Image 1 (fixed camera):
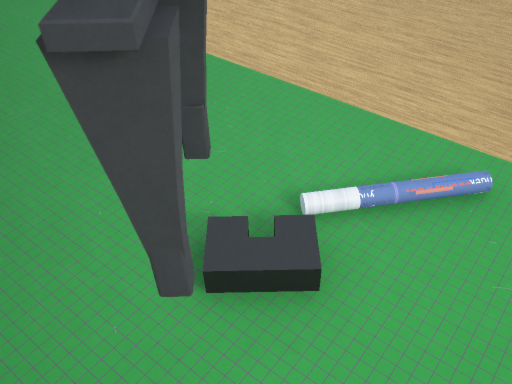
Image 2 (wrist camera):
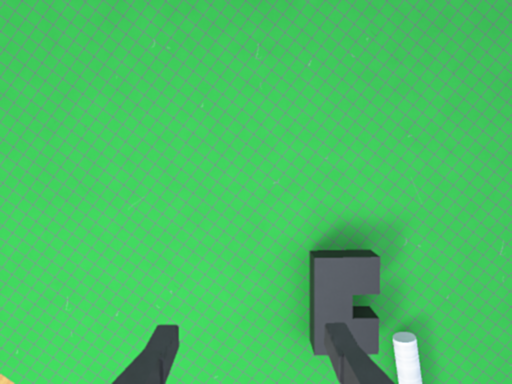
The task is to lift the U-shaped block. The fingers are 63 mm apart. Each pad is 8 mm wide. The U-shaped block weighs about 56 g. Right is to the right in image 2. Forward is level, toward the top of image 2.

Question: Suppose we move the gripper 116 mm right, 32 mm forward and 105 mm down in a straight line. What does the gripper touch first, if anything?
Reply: Nothing
